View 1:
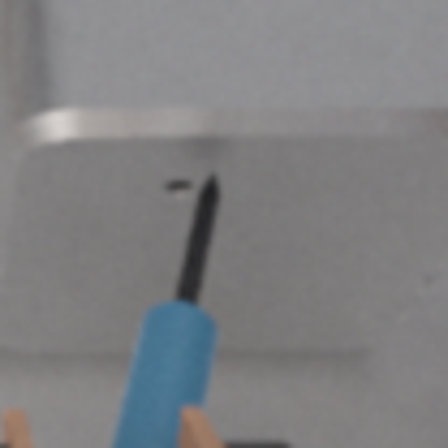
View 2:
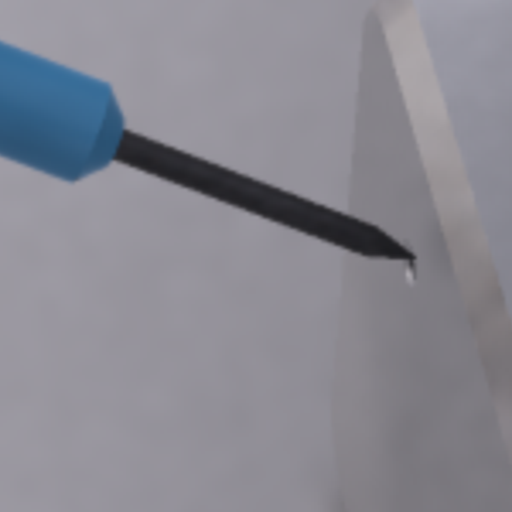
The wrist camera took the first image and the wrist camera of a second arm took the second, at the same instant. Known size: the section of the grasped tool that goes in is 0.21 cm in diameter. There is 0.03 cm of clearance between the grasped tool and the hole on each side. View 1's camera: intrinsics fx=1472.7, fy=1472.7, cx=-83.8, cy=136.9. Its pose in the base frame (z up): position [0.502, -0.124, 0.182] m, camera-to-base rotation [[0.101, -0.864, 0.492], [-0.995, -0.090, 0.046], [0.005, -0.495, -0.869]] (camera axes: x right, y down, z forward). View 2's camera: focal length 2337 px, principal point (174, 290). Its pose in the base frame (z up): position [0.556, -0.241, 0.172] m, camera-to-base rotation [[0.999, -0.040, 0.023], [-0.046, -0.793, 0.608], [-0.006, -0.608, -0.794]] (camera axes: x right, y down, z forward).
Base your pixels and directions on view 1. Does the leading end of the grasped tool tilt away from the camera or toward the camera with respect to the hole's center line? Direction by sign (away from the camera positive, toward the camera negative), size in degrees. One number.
26
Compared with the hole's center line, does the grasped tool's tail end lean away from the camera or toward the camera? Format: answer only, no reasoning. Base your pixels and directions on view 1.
toward
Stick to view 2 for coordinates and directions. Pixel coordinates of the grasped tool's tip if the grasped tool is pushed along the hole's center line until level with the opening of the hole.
(423, 257)
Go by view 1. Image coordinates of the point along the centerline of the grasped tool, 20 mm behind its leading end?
(184, 308)
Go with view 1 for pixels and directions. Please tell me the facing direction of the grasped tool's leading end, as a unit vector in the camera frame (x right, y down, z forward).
[0.29, -0.59, 0.76]
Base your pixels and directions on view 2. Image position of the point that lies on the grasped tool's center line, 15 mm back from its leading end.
(204, 177)
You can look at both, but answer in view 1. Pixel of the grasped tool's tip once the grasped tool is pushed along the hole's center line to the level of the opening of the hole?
(213, 168)
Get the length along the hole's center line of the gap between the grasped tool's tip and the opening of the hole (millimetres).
1
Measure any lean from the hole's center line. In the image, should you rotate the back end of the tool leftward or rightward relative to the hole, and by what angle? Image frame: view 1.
Rightward, 12°
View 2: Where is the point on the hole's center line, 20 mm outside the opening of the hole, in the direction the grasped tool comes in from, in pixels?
(115, 301)
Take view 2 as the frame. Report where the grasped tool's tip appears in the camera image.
(415, 258)
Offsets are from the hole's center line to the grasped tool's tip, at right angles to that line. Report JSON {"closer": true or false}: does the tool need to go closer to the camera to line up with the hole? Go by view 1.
{"closer": false}
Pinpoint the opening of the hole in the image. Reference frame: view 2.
(409, 263)
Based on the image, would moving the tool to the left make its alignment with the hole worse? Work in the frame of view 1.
No
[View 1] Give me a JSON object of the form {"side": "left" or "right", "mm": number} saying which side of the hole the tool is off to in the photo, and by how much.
{"side": "right", "mm": 4}
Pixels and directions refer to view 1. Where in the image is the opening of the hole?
(178, 188)
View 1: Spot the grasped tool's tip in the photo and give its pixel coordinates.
(214, 173)
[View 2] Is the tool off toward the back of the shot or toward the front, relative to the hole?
Toward the front
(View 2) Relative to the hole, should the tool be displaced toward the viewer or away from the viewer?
Away from the viewer
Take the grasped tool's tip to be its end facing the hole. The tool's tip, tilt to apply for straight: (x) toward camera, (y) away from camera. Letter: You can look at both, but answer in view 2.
x
